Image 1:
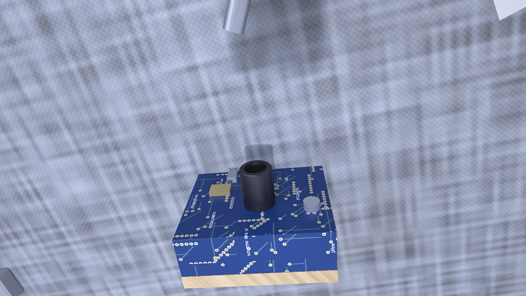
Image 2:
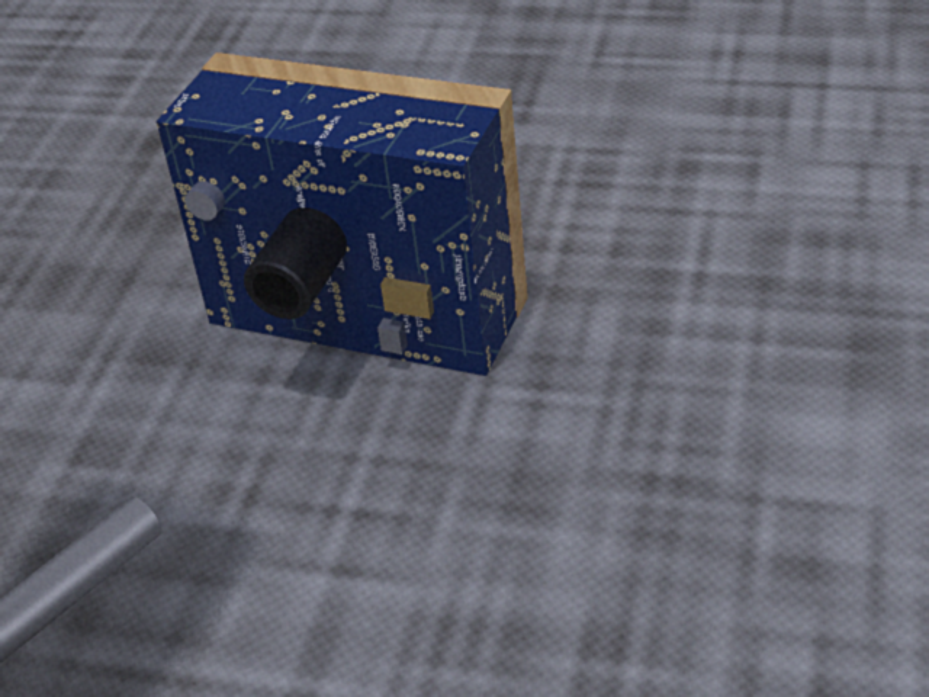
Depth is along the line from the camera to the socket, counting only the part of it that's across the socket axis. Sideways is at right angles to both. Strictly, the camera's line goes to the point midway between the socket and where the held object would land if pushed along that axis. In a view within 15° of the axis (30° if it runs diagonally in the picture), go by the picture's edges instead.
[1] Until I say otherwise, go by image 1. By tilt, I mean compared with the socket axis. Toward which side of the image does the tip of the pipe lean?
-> Left

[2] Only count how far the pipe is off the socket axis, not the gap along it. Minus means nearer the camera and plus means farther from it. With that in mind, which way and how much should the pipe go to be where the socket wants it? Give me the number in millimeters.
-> -3 mm

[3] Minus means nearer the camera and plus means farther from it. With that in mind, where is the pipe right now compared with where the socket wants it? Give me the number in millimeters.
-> +3 mm

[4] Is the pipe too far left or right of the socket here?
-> left

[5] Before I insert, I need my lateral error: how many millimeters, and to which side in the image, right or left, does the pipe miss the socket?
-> 1 mm, left
